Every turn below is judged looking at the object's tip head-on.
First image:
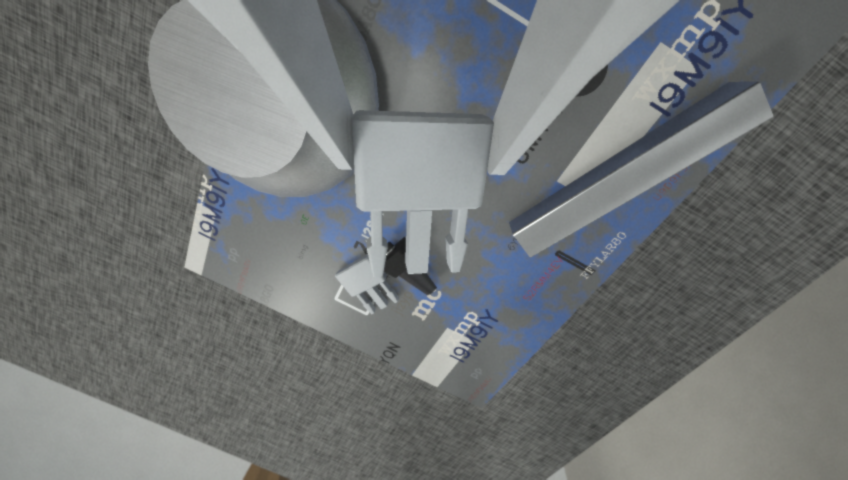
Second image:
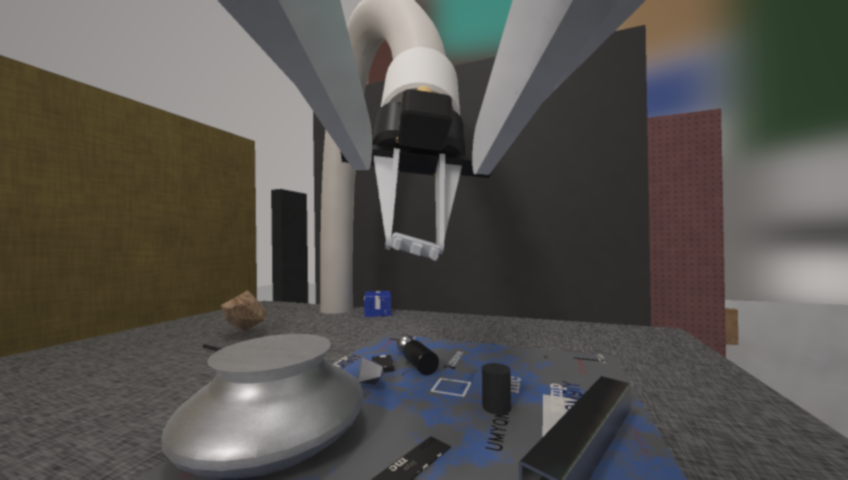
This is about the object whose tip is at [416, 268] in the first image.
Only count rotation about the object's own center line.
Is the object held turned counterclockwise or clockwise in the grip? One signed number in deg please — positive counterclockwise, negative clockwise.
-11
